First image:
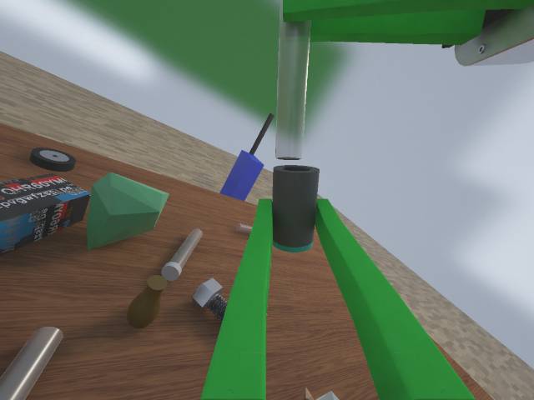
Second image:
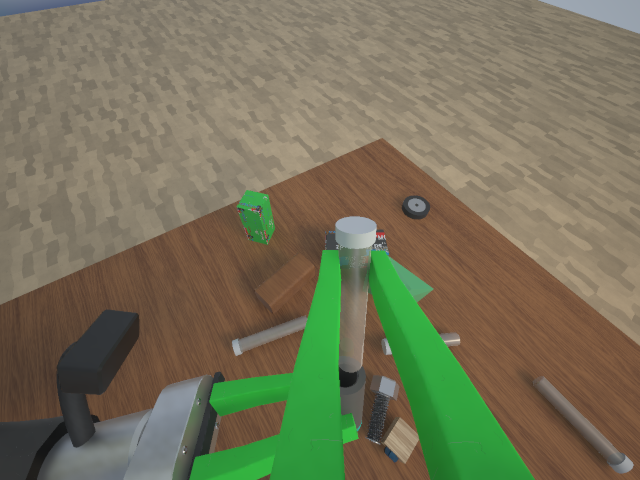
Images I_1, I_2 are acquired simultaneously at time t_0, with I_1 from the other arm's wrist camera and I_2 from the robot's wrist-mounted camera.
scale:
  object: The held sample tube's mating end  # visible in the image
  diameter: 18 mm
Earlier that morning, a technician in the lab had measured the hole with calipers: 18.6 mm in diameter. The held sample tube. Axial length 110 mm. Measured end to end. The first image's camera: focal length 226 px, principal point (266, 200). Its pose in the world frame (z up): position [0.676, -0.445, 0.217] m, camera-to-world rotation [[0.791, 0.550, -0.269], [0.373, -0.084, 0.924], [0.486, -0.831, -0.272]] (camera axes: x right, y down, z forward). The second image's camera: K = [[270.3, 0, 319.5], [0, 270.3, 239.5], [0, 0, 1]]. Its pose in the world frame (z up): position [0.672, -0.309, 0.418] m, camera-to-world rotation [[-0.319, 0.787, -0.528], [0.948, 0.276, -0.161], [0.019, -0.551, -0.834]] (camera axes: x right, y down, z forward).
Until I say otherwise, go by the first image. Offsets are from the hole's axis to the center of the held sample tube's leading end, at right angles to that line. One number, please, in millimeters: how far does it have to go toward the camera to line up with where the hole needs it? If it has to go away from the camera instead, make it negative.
+4.3 mm

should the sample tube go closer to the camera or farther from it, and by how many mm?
closer to the camera, 4.3 mm
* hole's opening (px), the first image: (296, 168)
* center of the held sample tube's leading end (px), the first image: (288, 158)
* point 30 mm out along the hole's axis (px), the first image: (298, 120)
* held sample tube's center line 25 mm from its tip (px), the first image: (290, 119)
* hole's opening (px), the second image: (344, 374)
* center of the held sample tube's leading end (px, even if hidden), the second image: (349, 362)
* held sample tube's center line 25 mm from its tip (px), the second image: (350, 337)
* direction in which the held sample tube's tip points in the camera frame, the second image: [0.02, 0.88, 0.48]
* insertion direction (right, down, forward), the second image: [0.02, 0.88, 0.48]
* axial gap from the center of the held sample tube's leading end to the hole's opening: 5.8 mm
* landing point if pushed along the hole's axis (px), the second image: (349, 367)
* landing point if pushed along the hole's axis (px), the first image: (288, 167)
